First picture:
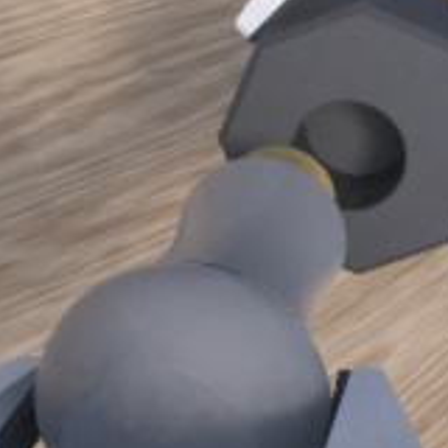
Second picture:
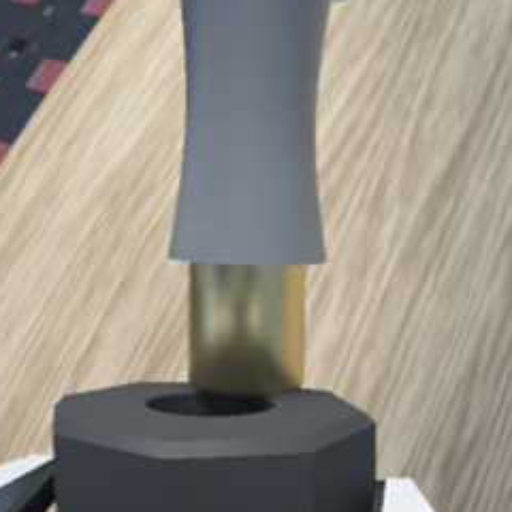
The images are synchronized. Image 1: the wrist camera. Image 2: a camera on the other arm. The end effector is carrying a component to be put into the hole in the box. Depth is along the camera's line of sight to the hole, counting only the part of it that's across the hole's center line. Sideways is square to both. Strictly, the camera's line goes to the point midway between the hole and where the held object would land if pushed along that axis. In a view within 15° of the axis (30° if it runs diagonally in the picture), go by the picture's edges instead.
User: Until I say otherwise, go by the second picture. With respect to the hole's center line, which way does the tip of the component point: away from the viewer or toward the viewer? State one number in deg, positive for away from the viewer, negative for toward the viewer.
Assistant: 1

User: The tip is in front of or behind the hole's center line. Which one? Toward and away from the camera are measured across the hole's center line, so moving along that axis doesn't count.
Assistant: Behind

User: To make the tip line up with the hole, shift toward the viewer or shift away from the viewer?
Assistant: Toward

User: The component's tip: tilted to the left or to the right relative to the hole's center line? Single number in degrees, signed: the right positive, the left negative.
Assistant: -1

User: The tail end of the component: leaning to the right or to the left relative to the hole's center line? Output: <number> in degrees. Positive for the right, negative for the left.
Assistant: 1

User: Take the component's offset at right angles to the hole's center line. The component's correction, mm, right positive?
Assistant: -5.6 mm

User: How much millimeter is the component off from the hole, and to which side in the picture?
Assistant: 5.6 mm to the right

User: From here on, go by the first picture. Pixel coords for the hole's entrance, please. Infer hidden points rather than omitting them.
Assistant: x=348, y=157

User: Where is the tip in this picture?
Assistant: x=280, y=197

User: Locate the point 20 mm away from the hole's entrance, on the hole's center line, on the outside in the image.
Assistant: x=337, y=195

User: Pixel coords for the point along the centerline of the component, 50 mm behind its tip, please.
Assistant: x=226, y=313

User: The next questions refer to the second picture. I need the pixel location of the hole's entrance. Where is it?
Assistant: x=210, y=402

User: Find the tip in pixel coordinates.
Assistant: x=246, y=384

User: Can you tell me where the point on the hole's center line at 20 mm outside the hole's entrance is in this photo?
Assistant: x=209, y=269

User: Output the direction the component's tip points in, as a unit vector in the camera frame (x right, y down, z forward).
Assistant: [-0.02, 0.99, -0.15]

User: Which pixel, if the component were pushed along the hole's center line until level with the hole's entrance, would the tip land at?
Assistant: x=246, y=387

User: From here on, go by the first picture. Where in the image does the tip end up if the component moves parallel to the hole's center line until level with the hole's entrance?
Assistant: x=280, y=196
